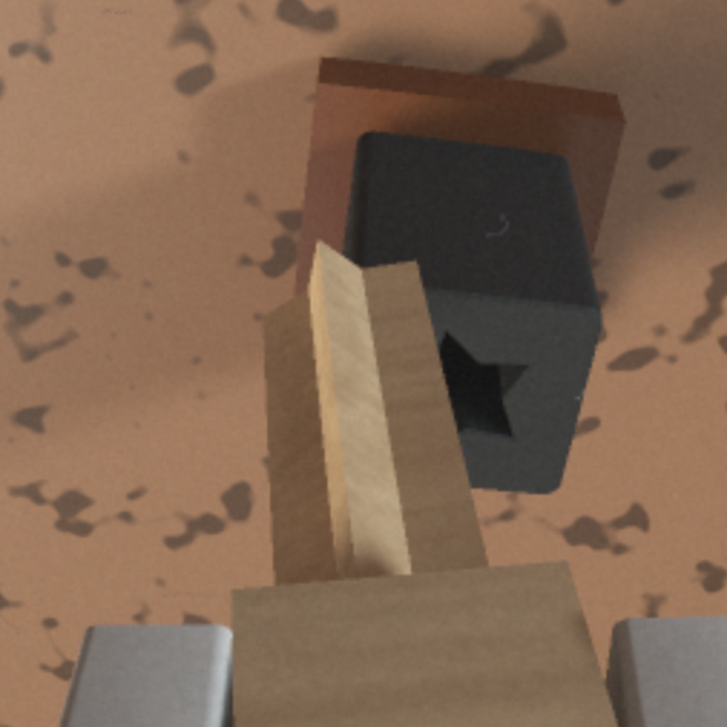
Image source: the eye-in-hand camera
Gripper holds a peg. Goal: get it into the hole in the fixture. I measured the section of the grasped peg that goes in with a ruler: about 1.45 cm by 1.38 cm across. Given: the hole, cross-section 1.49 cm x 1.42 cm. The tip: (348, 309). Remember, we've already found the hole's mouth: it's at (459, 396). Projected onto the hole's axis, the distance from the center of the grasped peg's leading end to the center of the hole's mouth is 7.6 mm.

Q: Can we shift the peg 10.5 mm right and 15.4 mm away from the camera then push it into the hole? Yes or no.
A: No. Swing the peg's rear end 6° left and 4° away from the camera, pivoting on its tip. Twist it 8° clockwise, as seen from its rear end. Then make that move, and push it straight in.
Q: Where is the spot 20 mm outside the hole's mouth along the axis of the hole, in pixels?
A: (467, 530)
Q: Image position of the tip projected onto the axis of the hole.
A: (462, 443)
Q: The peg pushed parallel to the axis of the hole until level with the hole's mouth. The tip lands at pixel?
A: (350, 265)
